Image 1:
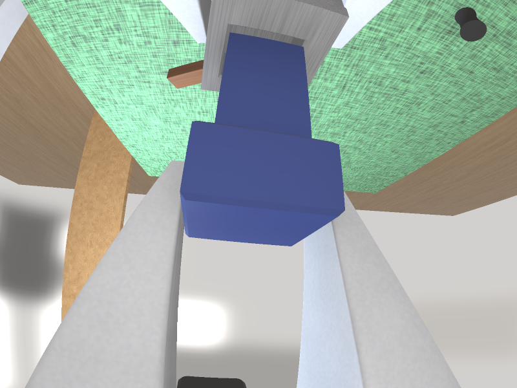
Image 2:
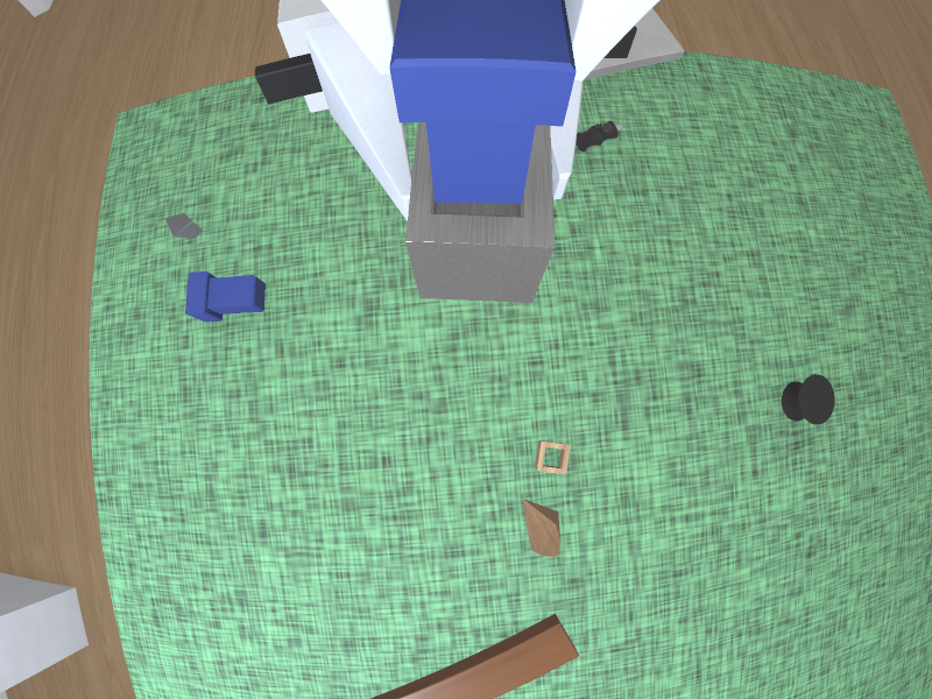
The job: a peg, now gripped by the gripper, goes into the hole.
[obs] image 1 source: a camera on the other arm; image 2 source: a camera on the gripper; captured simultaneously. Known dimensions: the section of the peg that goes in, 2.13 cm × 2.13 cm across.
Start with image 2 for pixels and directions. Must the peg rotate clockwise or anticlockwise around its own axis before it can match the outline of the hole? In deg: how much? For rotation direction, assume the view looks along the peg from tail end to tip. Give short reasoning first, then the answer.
Across its tip, its midline runs from (441, 170) to (515, 171)
Matched to the hole, that would run from (441, 169) to (515, 172)
So it's rolled about 1° anticlockwise
Final answer: clockwise, 1 degree
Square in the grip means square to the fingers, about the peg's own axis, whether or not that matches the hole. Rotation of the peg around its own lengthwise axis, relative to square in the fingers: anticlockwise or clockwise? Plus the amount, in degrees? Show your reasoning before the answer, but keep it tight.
Across its tip, its midline runs from (441, 170) to (515, 171)
Square in the fingers, that would run from (441, 170) to (515, 171)
So it's rolled about 0°
Final answer: 0 degrees
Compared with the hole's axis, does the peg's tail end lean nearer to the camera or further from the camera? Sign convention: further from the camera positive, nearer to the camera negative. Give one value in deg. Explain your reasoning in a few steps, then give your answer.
Tip at (478, 170)
50 mm back along its center line: (483, 17)
If it were straight, that would be at (485, 23)
The difference has a component of 6.8 px further from the camera
At about 3.45 px/mm, that's 6.8 / 3.45 = 2.0 mm
Its tail end leans asin(2.0 / 50) = 2° that way, so its tip points nearer to the camera
Final answer: 2
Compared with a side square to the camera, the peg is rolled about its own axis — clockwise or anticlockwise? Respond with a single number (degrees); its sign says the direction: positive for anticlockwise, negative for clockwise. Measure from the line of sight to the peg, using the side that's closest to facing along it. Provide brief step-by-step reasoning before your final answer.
Across its tip, its midline runs from (441, 170) to (515, 171)
Square to the camera, that would run from (441, 169) to (515, 172)
So it's rolled about 1° anticlockwise
Final answer: 1
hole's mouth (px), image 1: (259, 59)
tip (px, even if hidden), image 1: (259, 62)
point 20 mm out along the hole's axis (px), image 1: (256, 108)
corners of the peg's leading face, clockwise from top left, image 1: (233, 33), (298, 46), (280, 87), (225, 78)
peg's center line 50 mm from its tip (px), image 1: (251, 220)
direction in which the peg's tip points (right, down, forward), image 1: [0.04, -0.93, 0.37]
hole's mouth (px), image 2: (478, 176)
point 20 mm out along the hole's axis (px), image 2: (480, 130)
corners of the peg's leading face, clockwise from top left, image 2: (443, 141), (514, 143), (516, 202), (440, 200)
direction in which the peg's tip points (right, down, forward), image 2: [0.01, 0.25, 0.97]
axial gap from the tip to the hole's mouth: 2.1 mm
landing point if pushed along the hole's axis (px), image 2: (478, 174)
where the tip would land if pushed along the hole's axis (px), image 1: (259, 58)
